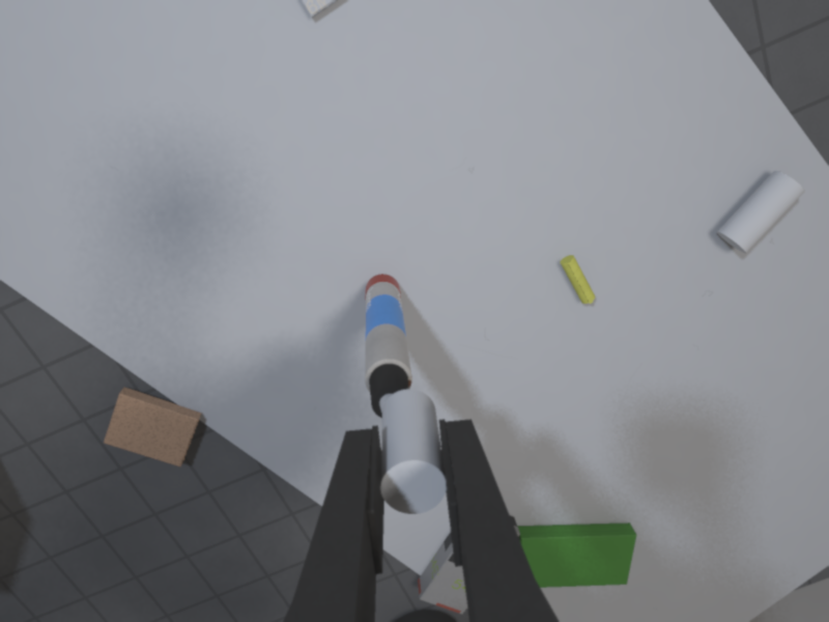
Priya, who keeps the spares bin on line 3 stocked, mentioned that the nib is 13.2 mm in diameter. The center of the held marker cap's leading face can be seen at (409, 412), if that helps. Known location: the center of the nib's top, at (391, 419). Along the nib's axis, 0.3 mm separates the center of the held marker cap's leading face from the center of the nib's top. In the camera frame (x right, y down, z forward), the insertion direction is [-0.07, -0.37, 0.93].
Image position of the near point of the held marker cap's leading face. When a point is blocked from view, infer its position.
(406, 389)
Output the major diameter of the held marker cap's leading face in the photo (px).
54 px
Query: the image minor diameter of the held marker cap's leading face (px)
46 px
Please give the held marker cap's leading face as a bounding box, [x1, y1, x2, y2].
[382, 389, 435, 435]
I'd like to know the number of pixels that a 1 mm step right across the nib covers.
3.4
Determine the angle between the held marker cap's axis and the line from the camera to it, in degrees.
31°
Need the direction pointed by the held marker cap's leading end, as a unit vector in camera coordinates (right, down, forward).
[-0.04, -0.37, 0.93]
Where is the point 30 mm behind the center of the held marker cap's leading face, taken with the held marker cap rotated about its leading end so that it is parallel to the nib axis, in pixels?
(416, 475)
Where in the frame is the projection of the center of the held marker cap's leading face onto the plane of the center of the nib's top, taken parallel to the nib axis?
(408, 411)
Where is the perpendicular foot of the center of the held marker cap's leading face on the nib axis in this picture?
(391, 420)
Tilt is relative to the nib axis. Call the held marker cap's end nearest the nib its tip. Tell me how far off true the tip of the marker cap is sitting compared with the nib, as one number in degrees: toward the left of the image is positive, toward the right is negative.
-2°
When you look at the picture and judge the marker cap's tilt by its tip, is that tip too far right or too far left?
The tip is too far right.
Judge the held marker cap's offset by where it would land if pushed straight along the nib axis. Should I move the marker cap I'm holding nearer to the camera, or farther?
I should move it farther.
